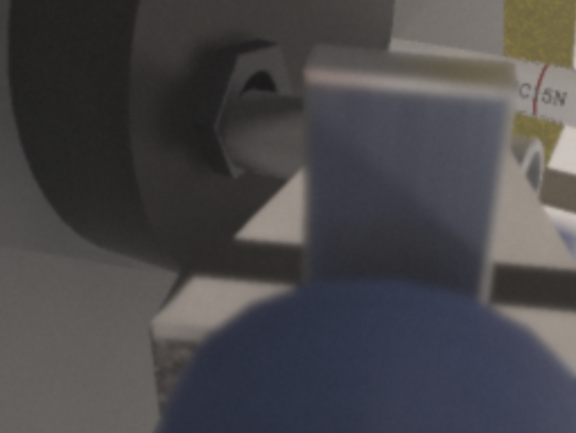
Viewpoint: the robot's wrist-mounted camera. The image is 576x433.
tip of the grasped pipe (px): (249, 129)
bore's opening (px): (258, 110)
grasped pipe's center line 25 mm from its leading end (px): (350, 149)
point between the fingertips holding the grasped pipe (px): (425, 155)
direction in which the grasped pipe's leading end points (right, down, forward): [-0.92, -0.19, 0.33]
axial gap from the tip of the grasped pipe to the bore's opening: 3.3 mm
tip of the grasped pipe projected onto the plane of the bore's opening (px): (237, 126)
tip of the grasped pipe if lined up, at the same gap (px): (270, 113)
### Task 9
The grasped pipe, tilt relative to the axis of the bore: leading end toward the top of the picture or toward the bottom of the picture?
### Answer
down
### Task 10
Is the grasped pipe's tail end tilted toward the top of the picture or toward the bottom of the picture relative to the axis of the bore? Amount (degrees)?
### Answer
4° up
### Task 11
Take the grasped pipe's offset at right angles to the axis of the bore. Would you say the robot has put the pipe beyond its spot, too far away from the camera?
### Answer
No
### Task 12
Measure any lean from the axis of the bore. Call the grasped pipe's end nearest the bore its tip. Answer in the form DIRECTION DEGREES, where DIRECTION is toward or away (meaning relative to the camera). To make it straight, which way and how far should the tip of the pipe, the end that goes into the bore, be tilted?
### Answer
toward 2
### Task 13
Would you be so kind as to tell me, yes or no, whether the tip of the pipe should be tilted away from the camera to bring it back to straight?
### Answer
No
